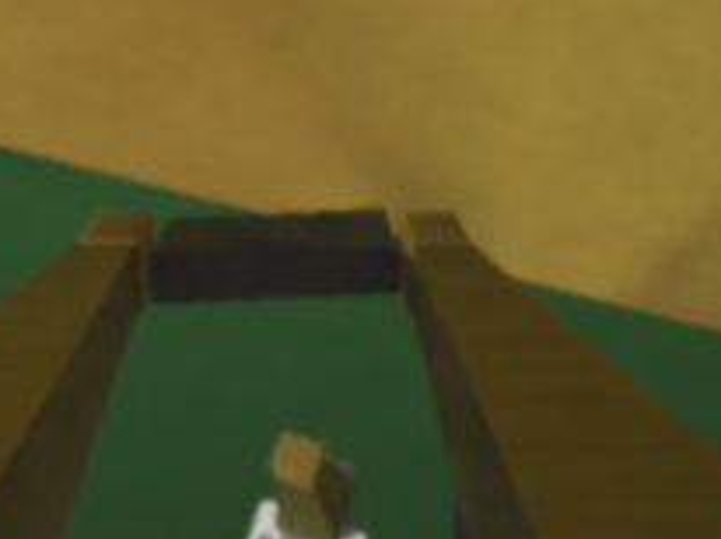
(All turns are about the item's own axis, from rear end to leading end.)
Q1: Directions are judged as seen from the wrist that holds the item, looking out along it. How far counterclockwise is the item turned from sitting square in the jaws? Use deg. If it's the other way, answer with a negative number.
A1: 3.0
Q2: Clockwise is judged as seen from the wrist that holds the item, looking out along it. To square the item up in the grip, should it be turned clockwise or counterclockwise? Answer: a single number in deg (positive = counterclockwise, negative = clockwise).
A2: -3.0
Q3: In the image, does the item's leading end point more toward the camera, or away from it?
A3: away
